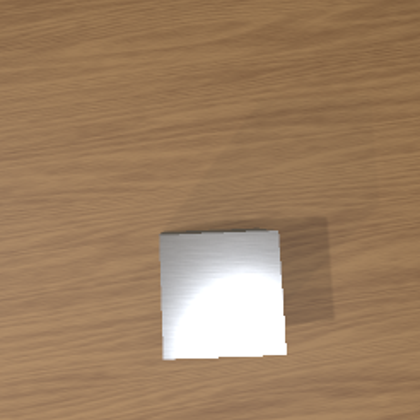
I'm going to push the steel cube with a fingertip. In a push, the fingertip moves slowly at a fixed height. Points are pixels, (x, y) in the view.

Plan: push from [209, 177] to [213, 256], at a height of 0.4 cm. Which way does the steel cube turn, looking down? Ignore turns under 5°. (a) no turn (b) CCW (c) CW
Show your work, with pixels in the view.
In the view, it goes mostly down.
The center of mass is at [216, 285]. Projected to the push's height, it's at [212, 280].
The push's line passes through the center of mass.
Pushing down, through the center of mass, slides it with almost no turn.
Answer: a
